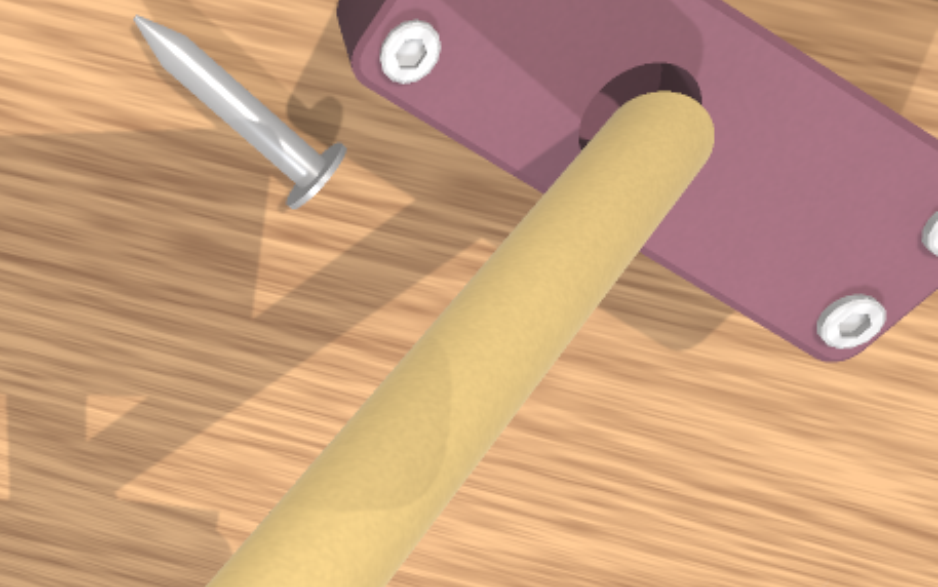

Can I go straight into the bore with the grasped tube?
No. Tilt the grasped tube's back end 28.2° to the right and 14.4° toward the top of the picture, pivoting on its leading end. Move the grasped tube 0.7 mm toward the top of the picture. Then guide it straight in.

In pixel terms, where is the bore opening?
(639, 121)

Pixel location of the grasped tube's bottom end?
(655, 142)

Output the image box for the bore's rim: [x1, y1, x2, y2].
[579, 62, 701, 175]

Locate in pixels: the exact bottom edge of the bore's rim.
(617, 176)

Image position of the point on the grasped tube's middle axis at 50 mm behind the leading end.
(453, 392)

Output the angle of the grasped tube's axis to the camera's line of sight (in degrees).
28.9°

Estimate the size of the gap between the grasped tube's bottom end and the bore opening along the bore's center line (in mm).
6.2 mm

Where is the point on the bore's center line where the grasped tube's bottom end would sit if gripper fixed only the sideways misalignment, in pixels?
(654, 135)

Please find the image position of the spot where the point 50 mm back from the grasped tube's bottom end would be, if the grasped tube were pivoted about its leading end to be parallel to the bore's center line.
(840, 324)

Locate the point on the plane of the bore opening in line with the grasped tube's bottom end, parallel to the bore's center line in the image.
(640, 127)

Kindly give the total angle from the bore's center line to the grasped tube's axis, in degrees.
32.2°
